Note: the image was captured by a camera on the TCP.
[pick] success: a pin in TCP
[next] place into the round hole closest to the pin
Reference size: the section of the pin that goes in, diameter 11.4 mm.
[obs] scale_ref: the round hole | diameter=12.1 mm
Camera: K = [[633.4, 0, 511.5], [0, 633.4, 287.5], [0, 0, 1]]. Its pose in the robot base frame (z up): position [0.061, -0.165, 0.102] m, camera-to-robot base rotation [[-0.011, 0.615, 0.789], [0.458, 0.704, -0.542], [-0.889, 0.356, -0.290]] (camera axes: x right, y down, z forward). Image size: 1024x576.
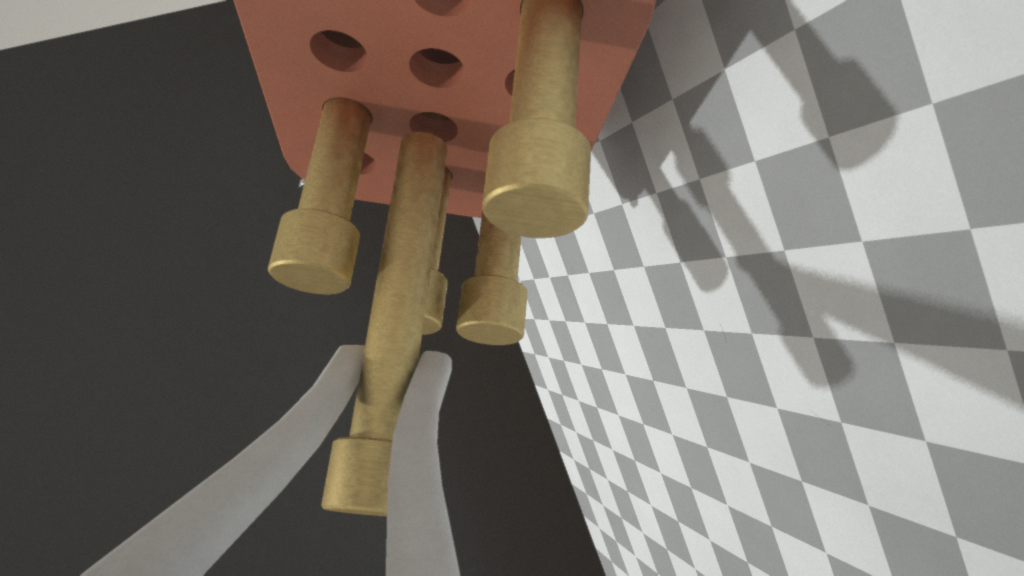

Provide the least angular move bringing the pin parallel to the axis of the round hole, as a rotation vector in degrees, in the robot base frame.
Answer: [1, 0, 0]
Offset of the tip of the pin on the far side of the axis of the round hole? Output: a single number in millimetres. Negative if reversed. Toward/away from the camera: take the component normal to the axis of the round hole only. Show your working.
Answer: Tip at (425, 139), round hole at (433, 127)
Gap along the axis ≈ 3.2 mm
Pushed straight in, it lands at (427, 129)
Its miss has a component of 2.5 px away from the camera
Scale that way ≈ 2.45 px/mm
Offset = 2.5 / 2.45 = 1.0 mm
Answer: 1.0
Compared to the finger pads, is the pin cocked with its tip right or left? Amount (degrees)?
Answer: left, 1 degree
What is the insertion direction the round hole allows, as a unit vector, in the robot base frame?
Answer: [-0.26, -0.82, -0.52]
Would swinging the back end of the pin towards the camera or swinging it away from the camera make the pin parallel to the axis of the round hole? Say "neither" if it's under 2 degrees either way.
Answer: neither
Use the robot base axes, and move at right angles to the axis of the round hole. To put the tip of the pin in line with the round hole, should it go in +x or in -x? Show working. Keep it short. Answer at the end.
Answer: Move right ≈ 1.5 mm, along [0.22, 0.47, -0.85]
Move away from the camera ≈ -1.0 mm, along [0.94, -0.33, 0.06]
x: 1.5 × 0.22 + -1.0 × 0.94 = -0.6 mm
Answer: -x
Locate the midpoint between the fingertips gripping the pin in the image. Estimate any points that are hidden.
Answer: (396, 356)
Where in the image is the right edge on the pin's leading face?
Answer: (440, 142)
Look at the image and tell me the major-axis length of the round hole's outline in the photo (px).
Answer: 50 px
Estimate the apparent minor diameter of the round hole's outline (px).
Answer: 29 px
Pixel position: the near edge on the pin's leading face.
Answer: (426, 130)
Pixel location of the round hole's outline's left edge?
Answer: (409, 122)
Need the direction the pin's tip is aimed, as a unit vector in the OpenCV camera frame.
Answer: [0.08, -0.92, 0.39]
